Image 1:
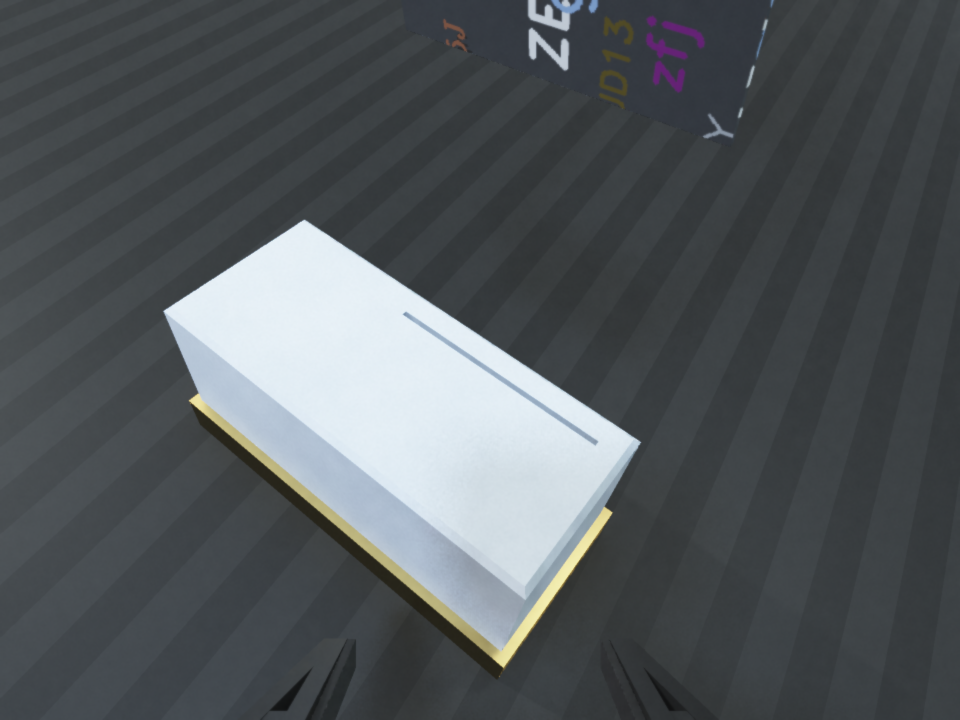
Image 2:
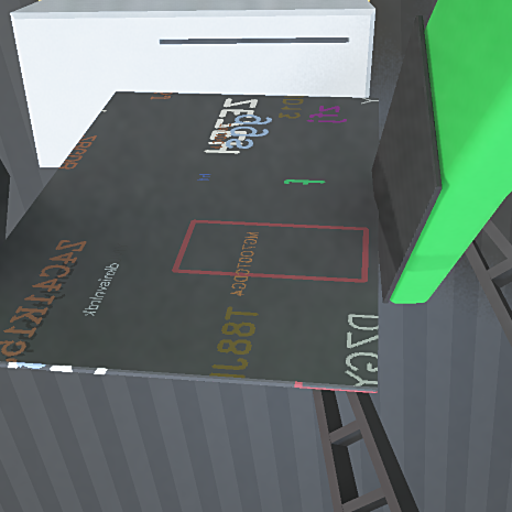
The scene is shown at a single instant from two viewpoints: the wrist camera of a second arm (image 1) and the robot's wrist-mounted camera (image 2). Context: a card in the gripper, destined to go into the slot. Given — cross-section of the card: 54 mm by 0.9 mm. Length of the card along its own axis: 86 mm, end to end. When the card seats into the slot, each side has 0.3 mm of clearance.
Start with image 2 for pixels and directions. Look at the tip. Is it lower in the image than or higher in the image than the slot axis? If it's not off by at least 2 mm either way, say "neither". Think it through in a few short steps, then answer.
Tip at [244, 96], slot at [254, 40]
Gap along the axis ≈ 70.6 mm
Pushed straight in, it lands at [253, 41]
Its miss has a component of 0.1 px down in the image
Scale that way ≈ 3.88 px/mm
Offset = 0.1 / 3.88 = 0.0 mm
Answer: neither
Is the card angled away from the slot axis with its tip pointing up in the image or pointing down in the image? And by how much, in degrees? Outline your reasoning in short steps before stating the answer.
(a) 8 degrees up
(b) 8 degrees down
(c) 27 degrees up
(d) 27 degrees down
Tip at [244, 96]
50 mm back along its center line: [199, 218]
If it were straight, that would be at [232, 173]
The difference has a component of 47.4 px down in the image
At about 6.61 px/mm, that's 47.4 / 6.61 = 7.2 mm
Its tail end leans asin(7.2 / 50) = 8° that way, so its tip points up in the image
Answer: a
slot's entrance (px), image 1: [495, 374]
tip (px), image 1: [550, 81]
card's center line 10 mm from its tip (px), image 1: [551, 10]
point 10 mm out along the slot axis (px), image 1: [500, 347]
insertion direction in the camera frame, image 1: [-0.09, 0.60, 0.79]
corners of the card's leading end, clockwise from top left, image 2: [122, 90], [371, 97], [371, 101], [123, 95]
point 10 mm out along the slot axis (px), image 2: [253, 46]
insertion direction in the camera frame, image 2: [0.02, -0.58, 0.82]
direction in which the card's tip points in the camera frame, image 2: [0.13, -0.68, 0.72]
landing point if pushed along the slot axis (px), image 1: [494, 374]
